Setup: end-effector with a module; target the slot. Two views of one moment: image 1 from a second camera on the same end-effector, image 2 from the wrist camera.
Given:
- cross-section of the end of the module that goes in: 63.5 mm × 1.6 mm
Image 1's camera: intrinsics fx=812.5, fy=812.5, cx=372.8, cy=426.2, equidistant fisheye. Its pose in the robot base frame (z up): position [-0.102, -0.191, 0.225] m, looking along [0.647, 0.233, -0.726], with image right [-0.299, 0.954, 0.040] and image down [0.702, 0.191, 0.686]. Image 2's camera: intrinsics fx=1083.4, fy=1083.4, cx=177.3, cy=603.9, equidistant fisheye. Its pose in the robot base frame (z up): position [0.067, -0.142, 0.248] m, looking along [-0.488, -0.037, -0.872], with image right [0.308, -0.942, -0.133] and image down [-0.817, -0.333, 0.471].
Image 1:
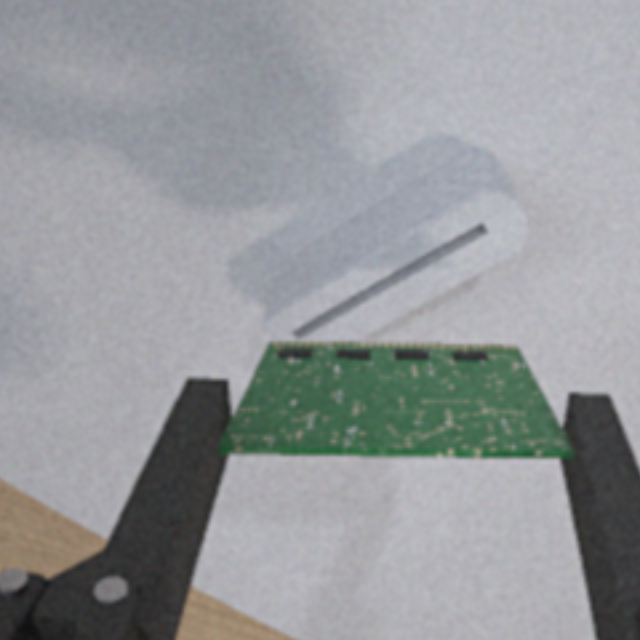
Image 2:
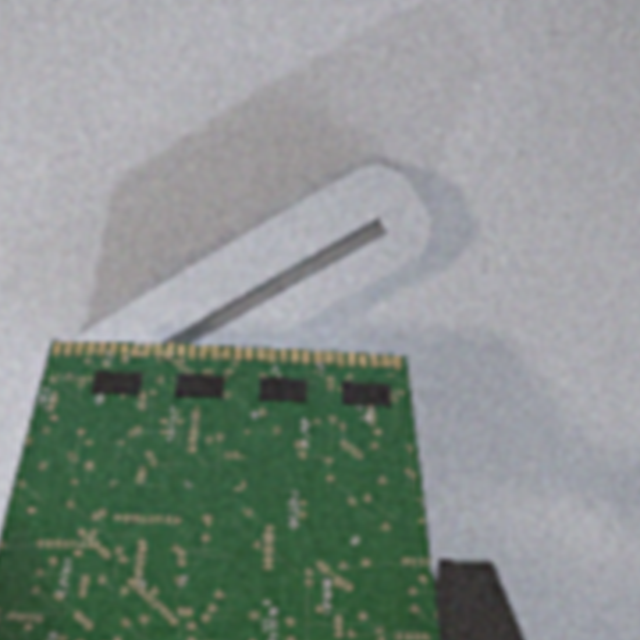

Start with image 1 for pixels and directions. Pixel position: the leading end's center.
[393, 345]

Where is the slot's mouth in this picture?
[386, 283]

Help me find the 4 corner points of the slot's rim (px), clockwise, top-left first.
[290, 332], [482, 222], [489, 232], [298, 340]

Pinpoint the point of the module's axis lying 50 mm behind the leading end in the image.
[395, 415]

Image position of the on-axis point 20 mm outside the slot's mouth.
[390, 324]

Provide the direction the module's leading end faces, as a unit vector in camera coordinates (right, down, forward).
[0.01, -0.37, 0.93]

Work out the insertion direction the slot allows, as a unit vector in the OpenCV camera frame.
[-0.04, -0.69, 0.73]

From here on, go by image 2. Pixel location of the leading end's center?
[228, 348]

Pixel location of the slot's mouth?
[243, 304]

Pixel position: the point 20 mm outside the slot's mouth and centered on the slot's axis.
[235, 327]

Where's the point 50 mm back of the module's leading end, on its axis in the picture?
[213, 555]

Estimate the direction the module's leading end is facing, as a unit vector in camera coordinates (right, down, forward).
[0.08, -0.76, 0.64]

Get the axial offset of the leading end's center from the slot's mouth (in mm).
30.8 mm

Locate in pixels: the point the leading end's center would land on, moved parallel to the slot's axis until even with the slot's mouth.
[241, 310]

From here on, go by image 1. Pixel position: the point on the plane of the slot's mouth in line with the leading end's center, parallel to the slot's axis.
[387, 279]

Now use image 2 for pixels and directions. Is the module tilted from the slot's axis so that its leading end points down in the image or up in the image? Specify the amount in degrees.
up, 21.7°

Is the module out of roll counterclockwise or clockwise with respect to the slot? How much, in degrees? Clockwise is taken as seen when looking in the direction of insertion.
clockwise, 34.5°

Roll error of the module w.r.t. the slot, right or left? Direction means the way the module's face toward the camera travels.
right

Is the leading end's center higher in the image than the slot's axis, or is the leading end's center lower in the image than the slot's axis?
lower

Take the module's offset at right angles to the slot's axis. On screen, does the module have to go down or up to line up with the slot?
Up
